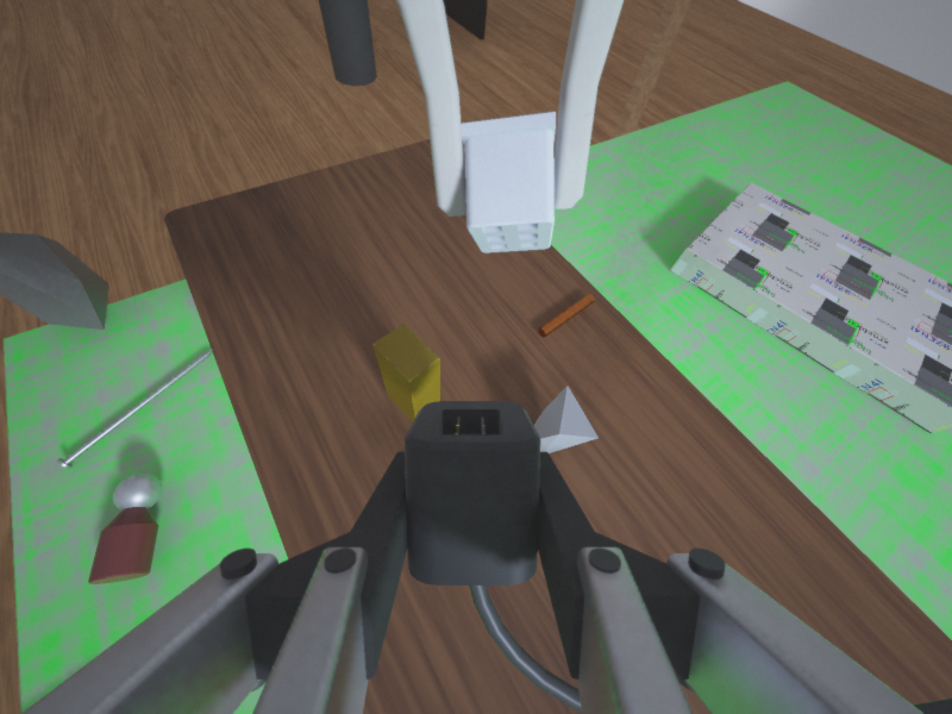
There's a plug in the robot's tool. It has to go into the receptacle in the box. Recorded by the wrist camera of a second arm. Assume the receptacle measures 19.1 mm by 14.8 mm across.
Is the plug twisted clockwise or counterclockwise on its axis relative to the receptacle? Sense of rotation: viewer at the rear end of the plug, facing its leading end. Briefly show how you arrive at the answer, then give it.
Across its leading end, its midline runs from (474, 242) to (552, 236)
Matched to the receptacle, that would run from (473, 240) to (551, 238)
So it's rolled about 10° clockwise
=> clockwise
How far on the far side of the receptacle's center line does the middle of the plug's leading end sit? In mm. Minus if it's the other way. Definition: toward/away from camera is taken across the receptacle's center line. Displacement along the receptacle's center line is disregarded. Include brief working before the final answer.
Leading end at (512, 239), receptacle at (470, 420)
Gap along the axis ≈ 38.8 mm
Pushed straight in, it lands at (509, 437)
Its miss has a component of 16.2 px to the near side
Scale that way ≈ 1.51 px/mm
Offset = 16.2 / 1.51 = 10.7 mm
=> -10.7
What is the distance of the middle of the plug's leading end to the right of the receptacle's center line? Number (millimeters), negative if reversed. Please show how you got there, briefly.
Leading end at (512, 239), receptacle at (470, 420)
Gap along the axis ≈ 38.8 mm
Pushed straight in, it lands at (509, 437)
Its miss has a component of 39.0 px right
Scale that way ≈ 4.59 px/mm
Offset = 39.0 / 4.59 = 8.5 mm
=> +8.5
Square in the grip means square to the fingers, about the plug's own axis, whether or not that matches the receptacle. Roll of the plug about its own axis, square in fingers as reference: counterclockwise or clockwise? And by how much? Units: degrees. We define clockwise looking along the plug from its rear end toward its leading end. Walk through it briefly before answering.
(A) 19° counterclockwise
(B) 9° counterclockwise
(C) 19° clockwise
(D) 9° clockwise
Across its leading end, its midline runs from (474, 242) to (552, 236)
Square in the fingers, that would run from (473, 240) to (551, 238)
So it's rolled about 9° clockwise
=> D
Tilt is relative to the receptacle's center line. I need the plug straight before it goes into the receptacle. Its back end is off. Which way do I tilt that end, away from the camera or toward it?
Toward the camera.
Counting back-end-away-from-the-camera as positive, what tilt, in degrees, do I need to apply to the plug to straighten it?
-5 degrees
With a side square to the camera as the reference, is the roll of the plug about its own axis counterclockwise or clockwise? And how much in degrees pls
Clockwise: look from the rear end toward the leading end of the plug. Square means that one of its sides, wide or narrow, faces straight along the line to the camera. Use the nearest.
clockwise, 3°
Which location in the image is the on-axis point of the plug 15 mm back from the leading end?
(511, 157)
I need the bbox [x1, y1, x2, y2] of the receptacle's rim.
[434, 409, 505, 434]
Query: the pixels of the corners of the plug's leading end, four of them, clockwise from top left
(465, 227), (554, 220), (549, 249), (481, 253)
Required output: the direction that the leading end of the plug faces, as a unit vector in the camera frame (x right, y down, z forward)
[0.02, 1.00, 0.06]
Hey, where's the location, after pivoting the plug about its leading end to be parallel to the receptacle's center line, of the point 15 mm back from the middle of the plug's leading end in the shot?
(513, 154)
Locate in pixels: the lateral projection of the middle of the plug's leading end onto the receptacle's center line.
(470, 248)
